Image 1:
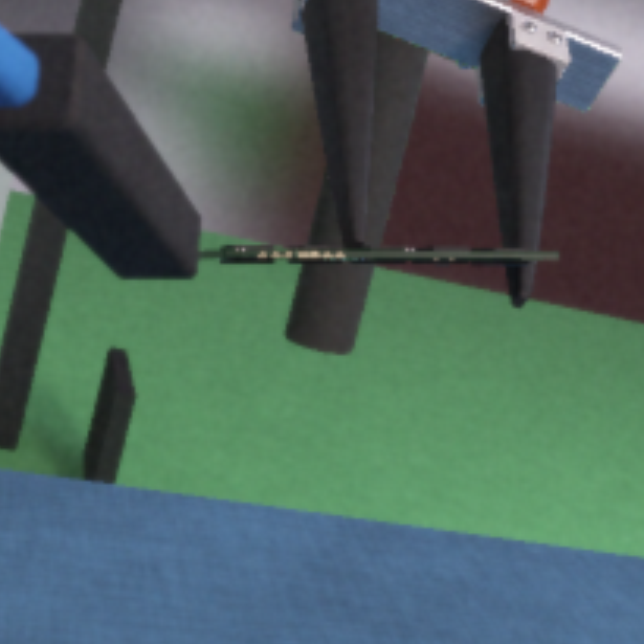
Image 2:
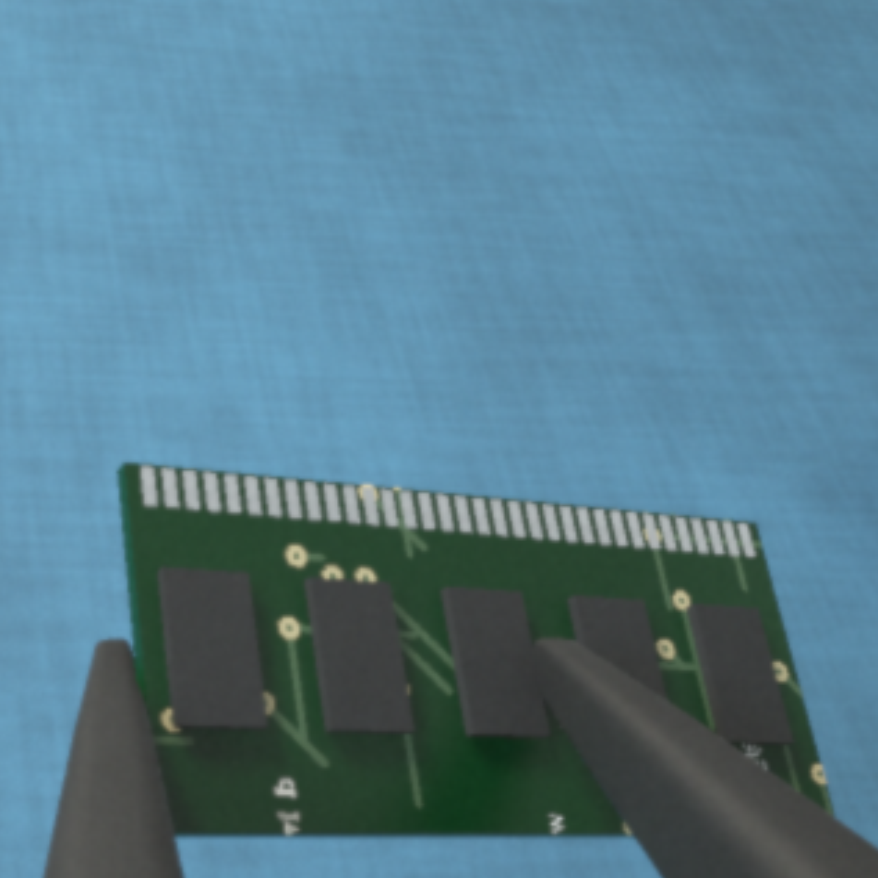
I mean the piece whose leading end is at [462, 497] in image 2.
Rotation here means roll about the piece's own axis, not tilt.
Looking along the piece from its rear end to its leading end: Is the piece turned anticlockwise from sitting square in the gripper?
no
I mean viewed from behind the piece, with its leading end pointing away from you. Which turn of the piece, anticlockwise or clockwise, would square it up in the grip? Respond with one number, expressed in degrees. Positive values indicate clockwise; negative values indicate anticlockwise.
-18
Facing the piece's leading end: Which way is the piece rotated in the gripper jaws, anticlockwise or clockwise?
anticlockwise
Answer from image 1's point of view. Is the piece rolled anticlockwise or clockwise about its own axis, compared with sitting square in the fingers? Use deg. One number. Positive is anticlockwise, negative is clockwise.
18
